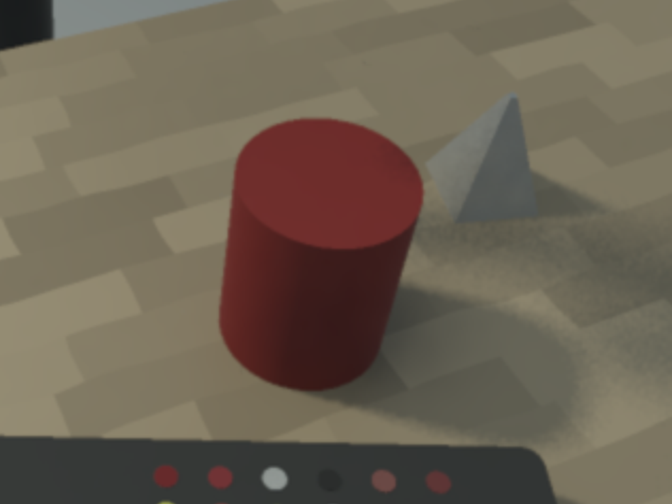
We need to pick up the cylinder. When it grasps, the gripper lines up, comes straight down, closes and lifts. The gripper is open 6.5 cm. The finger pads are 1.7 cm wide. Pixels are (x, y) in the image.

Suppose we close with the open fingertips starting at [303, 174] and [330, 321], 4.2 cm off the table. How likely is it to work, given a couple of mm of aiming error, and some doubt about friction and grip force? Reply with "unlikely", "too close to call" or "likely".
likely
